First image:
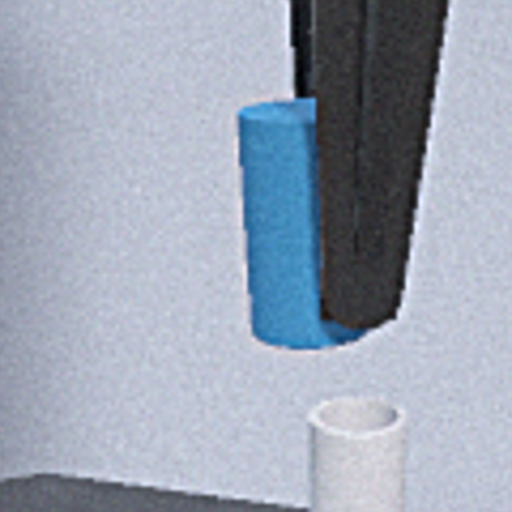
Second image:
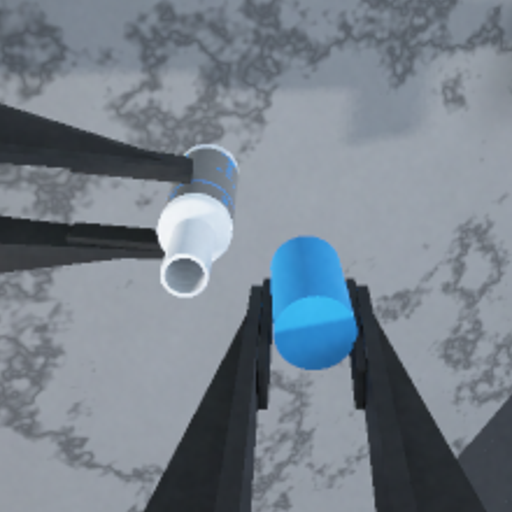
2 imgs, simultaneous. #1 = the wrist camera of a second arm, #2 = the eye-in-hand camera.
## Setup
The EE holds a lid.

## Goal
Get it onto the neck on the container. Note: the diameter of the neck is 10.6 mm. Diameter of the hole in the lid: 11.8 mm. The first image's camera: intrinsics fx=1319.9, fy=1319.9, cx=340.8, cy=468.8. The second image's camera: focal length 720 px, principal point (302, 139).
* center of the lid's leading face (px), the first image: (312, 329)
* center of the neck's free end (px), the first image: (357, 414)
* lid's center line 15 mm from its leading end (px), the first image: (306, 210)
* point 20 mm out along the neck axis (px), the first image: (359, 232)
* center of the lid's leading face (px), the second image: (305, 267)
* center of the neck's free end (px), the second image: (184, 276)
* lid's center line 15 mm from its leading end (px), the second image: (310, 301)
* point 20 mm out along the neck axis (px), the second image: (172, 327)
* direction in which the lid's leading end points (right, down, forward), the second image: [-0.06, -0.28, 0.96]
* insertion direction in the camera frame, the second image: [-0.04, -0.31, 0.95]
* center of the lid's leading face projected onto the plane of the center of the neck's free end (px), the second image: (305, 266)
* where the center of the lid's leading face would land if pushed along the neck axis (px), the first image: (312, 333)
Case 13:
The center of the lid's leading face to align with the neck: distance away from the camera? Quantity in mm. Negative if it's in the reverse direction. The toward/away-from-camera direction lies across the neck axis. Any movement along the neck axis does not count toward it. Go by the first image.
-25.7
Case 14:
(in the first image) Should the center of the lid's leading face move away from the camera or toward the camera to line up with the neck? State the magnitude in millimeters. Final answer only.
25.7 mm toward
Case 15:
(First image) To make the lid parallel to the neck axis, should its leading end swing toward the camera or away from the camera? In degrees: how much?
1° away
